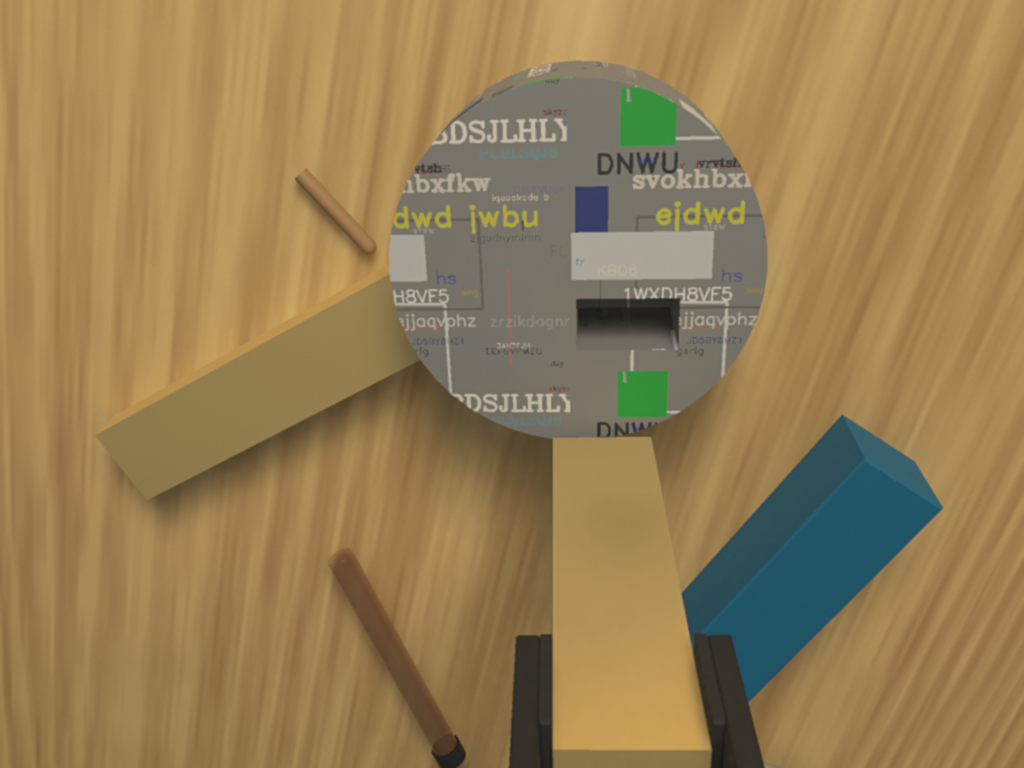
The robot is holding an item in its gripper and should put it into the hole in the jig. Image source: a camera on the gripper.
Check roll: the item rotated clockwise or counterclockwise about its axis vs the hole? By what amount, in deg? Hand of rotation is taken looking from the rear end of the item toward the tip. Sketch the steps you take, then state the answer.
Across its tip, its midline runs from x=553, y=460 to x=650, y=459
Matched to the hole, that would run from x=553, y=460 to x=650, y=459
So it's rolled about 0°
Answer: 0°

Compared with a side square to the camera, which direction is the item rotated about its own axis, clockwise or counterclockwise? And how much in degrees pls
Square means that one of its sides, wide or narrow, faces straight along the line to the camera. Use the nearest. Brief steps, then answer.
Across its tip, its midline runs from x=553, y=460 to x=650, y=459
Square to the camera, that would run from x=553, y=464 to x=650, y=456
So it's rolled about 5° clockwise
Answer: clockwise, 5°

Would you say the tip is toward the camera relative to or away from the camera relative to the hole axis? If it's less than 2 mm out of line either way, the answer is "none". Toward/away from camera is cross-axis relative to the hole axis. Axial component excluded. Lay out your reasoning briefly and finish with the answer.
Tip at x=601, y=460, hole at x=627, y=324
Gap along the axis ≈ 2.8 mm
Pushed straight in, it lands at x=601, y=454
Its miss has a component of 128.9 px away from the camera
Scale that way ≈ 3.71 px/mm
Offset = 128.9 / 3.71 = 34.7 mm
Answer: away

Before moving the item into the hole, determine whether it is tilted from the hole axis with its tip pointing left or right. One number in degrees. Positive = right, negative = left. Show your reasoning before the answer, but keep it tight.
Tip at x=601, y=460
50 mm back along its center line: x=612, y=580
If it were straight, that would be at x=603, y=579
The difference has a component of 9.1 px right
At about 4.95 px/mm, that's 9.1 / 4.95 = 1.8 mm
Its rear end leans asin(1.8 / 50) = 2° that way, so its tip points left
Answer: -2

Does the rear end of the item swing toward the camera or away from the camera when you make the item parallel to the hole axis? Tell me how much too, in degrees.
toward, 1°

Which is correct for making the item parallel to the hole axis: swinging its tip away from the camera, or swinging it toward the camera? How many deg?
away, 1°

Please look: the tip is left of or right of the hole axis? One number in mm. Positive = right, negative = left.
-7.7

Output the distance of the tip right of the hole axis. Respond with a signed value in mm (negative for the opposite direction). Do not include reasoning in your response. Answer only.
-7.7

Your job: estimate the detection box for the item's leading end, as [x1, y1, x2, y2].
[553, 436, 651, 483]

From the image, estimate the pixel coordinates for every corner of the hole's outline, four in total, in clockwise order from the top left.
x=576, y=298, x=680, y=297, x=678, y=349, x=576, y=350

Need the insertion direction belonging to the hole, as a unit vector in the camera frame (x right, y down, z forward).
[0.08, -0.41, 0.91]

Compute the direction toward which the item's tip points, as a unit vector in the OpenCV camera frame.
[0.04, -0.42, 0.91]

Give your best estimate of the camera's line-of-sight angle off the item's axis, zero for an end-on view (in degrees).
29°

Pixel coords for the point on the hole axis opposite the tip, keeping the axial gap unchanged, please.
x=628, y=328
